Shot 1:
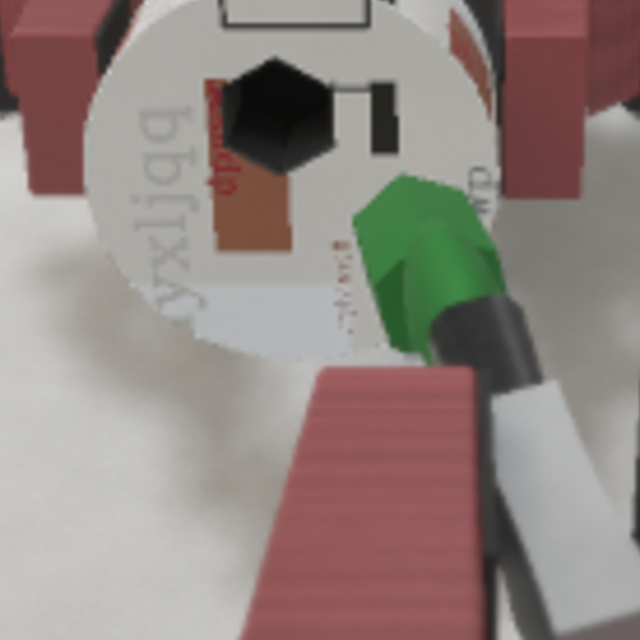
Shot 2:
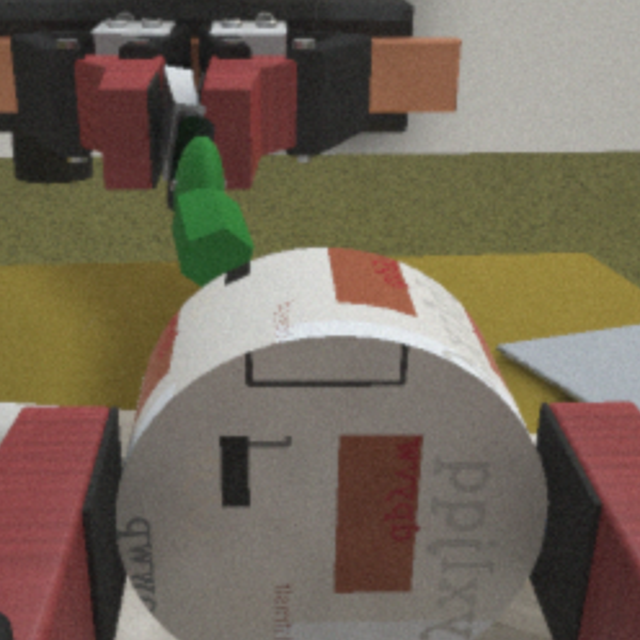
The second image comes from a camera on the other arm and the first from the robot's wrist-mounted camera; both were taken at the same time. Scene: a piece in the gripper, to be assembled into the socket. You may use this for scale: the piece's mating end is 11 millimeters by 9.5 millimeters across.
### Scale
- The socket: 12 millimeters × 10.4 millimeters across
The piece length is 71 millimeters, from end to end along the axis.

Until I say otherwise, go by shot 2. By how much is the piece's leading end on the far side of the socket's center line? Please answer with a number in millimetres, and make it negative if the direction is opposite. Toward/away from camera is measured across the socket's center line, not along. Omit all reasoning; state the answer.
-1

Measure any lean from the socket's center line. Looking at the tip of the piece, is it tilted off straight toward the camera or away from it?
Away

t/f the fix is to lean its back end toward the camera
false

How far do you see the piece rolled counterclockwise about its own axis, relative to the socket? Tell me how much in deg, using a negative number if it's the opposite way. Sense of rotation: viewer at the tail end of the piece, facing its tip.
12

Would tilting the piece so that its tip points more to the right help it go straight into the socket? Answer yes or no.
no

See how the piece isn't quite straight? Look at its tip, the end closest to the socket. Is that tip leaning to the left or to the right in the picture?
Right
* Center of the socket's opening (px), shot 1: (278, 117)
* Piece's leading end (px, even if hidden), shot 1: (413, 231)
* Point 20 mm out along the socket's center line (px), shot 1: (257, 201)
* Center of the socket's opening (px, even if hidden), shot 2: (330, 362)
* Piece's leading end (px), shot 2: (218, 261)
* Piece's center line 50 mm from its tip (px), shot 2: (182, 139)
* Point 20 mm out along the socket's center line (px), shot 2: (320, 292)
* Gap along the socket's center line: 28 mm
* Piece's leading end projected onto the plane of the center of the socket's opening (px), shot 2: (208, 355)
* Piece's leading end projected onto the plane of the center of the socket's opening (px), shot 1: (419, 108)
